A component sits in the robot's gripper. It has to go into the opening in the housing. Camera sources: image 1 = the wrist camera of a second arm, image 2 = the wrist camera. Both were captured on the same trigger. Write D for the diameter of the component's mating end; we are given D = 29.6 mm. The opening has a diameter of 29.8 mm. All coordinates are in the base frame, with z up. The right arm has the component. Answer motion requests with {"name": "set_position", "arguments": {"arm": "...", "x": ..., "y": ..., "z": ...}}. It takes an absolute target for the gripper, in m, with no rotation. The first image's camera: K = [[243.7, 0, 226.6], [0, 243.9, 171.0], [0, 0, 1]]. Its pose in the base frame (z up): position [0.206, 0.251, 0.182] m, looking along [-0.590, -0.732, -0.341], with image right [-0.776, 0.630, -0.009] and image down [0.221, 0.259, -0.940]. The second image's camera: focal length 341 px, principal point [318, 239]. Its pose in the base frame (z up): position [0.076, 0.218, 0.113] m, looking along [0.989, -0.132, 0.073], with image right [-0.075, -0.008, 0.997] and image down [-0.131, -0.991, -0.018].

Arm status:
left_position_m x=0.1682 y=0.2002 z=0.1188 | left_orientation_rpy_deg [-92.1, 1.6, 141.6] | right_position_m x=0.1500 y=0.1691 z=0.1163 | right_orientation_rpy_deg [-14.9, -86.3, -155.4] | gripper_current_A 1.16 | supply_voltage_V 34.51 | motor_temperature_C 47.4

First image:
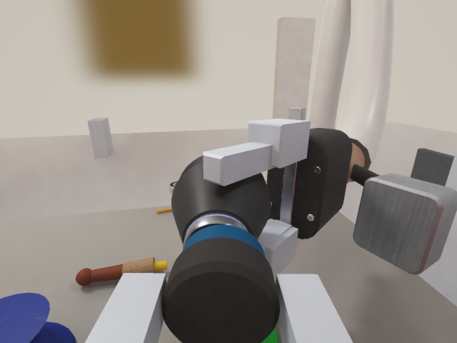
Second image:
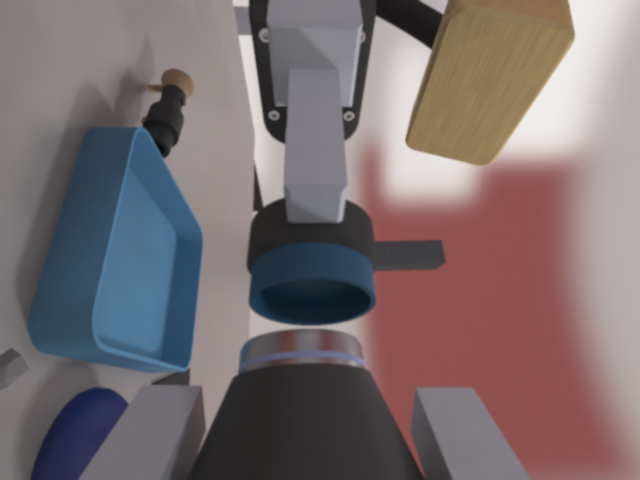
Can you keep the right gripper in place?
{"name": "set_position", "arguments": {"arm": "right", "x": 0.1500, "y": 0.1691, "z": 0.1163}}

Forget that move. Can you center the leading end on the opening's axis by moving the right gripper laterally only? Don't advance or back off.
{"name": "set_position", "arguments": {"arm": "right", "x": 0.1476, "y": 0.1711, "z": 0.1190}}
